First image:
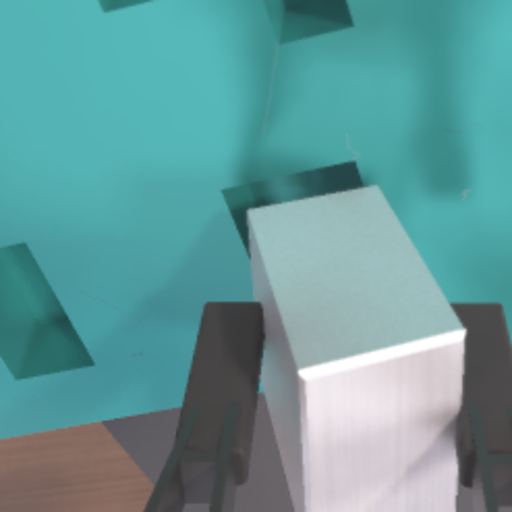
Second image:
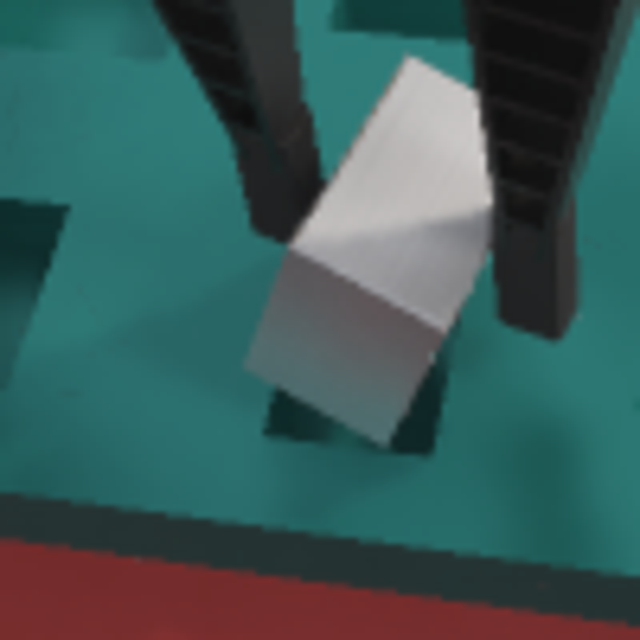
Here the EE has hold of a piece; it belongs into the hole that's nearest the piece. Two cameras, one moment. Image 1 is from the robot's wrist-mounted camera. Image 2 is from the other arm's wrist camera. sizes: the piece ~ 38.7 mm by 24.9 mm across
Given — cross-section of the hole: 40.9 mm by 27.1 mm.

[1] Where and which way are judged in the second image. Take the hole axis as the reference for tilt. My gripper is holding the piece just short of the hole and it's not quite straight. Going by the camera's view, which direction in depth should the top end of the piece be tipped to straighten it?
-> Away from the camera
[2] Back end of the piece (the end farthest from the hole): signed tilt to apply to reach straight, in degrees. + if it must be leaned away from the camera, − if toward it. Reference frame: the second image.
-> 7°
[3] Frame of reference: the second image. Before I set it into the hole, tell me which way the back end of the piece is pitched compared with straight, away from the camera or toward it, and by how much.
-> Toward the camera by 7°
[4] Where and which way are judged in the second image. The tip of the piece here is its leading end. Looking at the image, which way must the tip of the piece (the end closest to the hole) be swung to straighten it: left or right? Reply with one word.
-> right
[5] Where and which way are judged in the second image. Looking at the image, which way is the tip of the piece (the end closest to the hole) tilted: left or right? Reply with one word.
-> left
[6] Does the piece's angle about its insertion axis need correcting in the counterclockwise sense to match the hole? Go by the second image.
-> Yes.
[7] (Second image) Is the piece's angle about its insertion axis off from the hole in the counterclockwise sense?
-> No.
